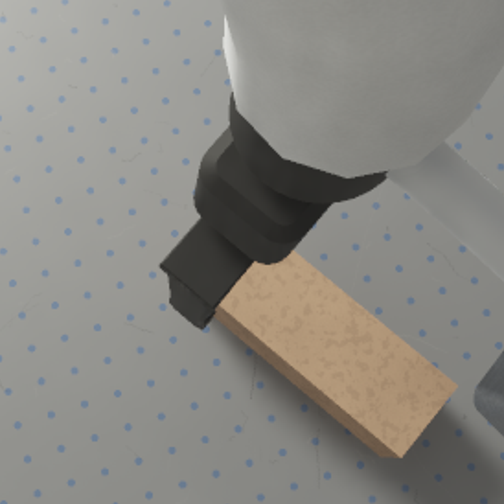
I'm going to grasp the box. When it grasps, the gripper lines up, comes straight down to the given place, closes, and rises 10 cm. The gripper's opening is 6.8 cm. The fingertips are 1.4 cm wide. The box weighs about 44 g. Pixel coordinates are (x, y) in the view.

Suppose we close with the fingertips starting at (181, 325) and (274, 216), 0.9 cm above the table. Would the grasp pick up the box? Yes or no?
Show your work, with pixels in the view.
Way in: clear.
The fingers overlap it by 2.9 cm from their tips.
Width at the pads: 3.9 cm
Once gripped, the pads press on it head-on.
Weight: about 44 g
Center of mass: (318, 339), 5.3 cm horizontally from the middle of where it's gripped
The pads can hold that.
Answer: Yes
